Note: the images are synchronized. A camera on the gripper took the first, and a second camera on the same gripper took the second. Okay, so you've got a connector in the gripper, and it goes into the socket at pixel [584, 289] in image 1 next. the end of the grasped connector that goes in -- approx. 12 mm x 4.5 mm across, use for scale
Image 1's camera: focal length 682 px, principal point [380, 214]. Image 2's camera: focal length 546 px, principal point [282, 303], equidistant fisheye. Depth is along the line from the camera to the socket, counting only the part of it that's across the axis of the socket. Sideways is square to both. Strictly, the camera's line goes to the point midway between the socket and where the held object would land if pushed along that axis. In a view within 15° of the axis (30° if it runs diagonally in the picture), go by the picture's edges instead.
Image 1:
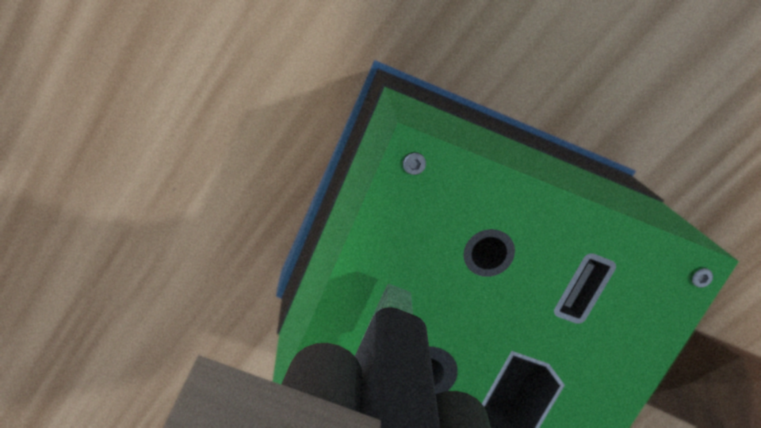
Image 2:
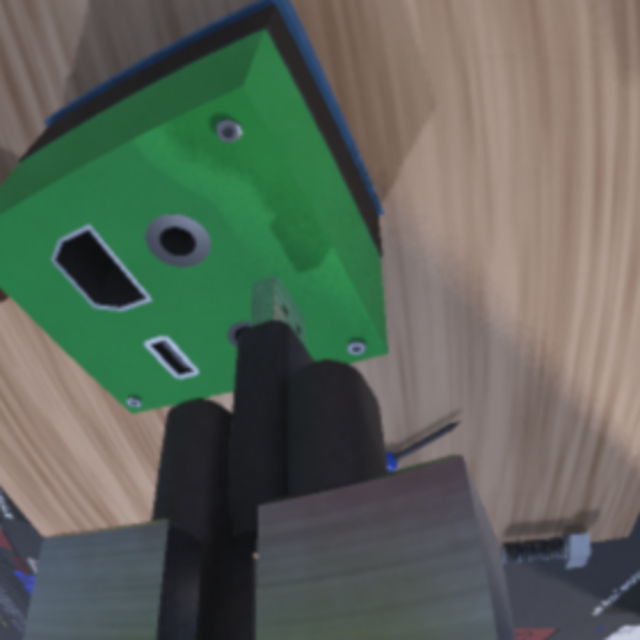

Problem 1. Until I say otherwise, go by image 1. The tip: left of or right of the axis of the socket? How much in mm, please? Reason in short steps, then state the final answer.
Tip at [386, 315], socket at [584, 289]
Gap along the axis ≈ 8.9 mm
Pushed straight in, it lands at [382, 292]
Its miss has a component of 185.9 px left
Scale that way ≈ 5.29 px/mm
Offset = 185.9 / 5.29 = 35.1 mm
Final answer: left, 35.1 mm
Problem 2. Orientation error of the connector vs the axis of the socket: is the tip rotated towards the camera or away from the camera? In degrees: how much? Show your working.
If it were straight, the connector would be seen about 30° from end-on
It's seen about 27° from end-on
Its rear end leans 30 - 27 = 3° towards the camera, so its tip points away from the camera
Final answer: away, 3°
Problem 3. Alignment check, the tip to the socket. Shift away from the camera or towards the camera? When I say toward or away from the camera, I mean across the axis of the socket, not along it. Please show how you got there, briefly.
Image 1: tip at [386, 315], socket at [584, 289]
Image 2: tip at [279, 301], socket at [172, 358]
Let g be the gap along the axis, d the offset away from image 1's camera, and s the offset to the right in image 1
s ≈ -35.1 mm
In image 1 it looks -15.0 mm out along the axis: 0.56 g + 0.81 d + 0.19 s = -15.0
In image 2 it looks -14.5 mm out along the axis: 0.8 g + 0.02 d + 0.61 s = -14.5
Solving: g = 9.1 mm, d = -16.5 mm
Final answer: away
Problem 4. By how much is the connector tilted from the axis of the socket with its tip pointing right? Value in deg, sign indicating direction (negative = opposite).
2
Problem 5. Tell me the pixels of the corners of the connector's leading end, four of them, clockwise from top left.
[387, 282], [411, 291], [384, 348], [361, 339]
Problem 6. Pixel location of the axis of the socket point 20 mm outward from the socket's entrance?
[626, 345]
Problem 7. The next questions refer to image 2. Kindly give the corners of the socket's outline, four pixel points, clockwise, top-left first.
[148, 344], [165, 339], [194, 371], [178, 375]
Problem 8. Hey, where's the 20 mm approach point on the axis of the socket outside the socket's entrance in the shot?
[153, 431]
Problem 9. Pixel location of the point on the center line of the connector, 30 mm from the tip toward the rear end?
[279, 449]
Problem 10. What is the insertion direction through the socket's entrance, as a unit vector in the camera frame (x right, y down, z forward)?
[0.08, -0.70, 0.71]
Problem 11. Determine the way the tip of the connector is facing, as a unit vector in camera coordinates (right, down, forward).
[0.00, -0.69, 0.72]
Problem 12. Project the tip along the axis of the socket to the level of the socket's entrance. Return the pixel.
[283, 267]
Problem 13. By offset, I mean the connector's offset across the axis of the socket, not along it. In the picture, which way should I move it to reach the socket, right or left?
left
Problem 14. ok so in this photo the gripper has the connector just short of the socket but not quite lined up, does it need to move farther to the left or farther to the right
farther to the left
